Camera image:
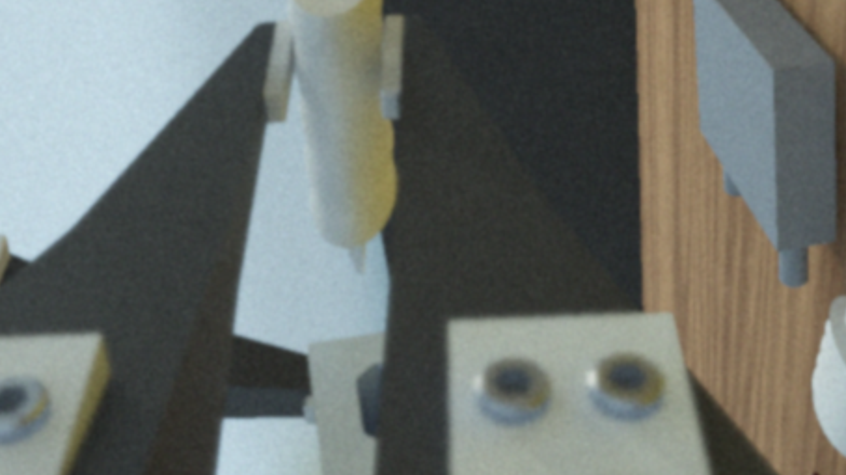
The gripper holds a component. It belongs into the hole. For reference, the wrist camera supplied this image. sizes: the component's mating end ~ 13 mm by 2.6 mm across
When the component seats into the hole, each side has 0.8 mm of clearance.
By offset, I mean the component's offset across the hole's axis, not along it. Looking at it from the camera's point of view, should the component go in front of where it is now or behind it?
front

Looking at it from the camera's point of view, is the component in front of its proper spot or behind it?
behind

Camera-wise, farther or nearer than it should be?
Farther

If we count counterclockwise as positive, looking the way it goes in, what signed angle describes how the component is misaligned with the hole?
-9°
